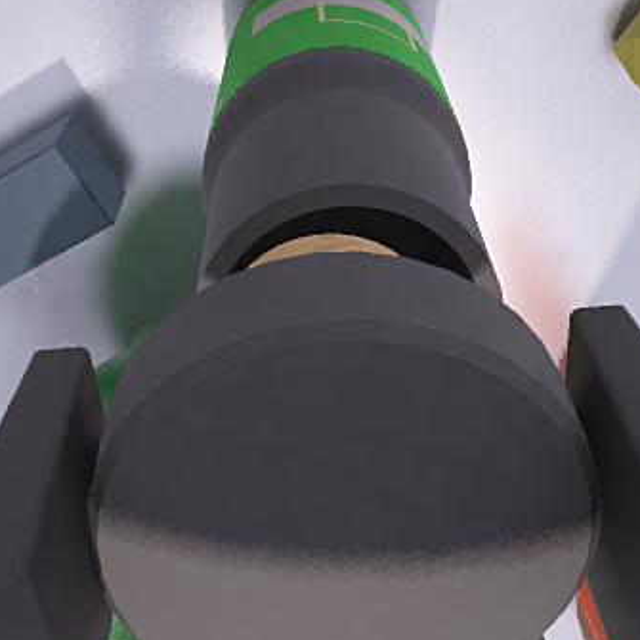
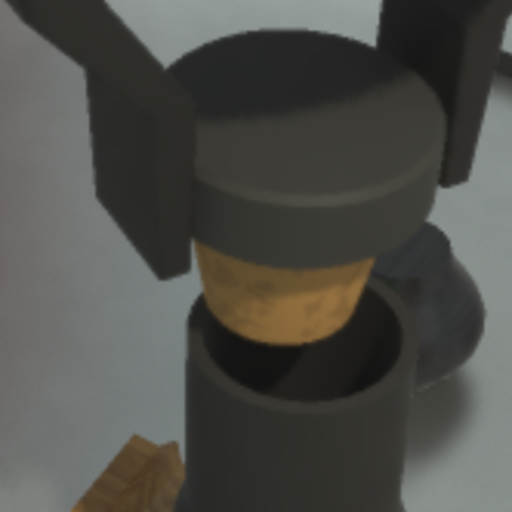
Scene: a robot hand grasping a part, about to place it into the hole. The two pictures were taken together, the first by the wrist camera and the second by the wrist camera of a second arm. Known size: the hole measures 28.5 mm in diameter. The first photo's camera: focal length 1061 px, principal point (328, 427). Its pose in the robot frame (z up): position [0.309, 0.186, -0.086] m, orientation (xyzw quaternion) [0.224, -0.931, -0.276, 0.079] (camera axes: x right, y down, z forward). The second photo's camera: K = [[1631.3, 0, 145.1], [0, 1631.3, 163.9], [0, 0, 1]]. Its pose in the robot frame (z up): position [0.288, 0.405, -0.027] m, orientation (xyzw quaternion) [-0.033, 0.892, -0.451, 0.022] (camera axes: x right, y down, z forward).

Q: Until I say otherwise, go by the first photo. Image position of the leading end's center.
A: (329, 333)
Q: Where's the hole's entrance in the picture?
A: (348, 334)
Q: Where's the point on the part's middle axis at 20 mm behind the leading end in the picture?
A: (338, 453)
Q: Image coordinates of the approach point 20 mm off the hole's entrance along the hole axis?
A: (357, 439)
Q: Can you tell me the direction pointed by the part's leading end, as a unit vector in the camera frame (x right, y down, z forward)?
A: [-0.04, -0.58, 0.82]
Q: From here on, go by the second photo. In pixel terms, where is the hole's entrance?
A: (302, 331)
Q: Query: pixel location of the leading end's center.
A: (279, 291)
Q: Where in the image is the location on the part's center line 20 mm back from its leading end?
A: (290, 180)
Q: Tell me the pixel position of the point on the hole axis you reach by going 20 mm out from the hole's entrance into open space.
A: (309, 221)
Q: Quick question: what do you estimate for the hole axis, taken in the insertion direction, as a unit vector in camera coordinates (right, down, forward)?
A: [0.01, 0.81, 0.59]
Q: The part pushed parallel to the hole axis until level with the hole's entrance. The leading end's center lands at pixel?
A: (278, 321)
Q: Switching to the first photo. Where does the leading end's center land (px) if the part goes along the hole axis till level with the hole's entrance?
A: (327, 307)
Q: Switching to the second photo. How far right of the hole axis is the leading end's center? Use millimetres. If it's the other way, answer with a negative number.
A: -3.5
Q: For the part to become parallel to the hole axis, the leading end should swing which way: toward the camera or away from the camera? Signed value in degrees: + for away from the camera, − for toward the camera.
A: -1
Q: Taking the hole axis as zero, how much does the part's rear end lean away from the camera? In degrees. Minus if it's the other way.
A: -1
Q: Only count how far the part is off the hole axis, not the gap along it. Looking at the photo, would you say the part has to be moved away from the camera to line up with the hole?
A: No
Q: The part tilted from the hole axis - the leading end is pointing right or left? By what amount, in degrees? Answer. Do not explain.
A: 2° left
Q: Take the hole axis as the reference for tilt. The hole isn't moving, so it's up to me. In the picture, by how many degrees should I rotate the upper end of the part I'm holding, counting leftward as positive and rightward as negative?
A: 2°
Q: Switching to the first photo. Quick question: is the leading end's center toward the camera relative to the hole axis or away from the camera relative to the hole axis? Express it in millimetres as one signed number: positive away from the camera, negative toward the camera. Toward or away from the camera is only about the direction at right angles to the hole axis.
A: -3.3
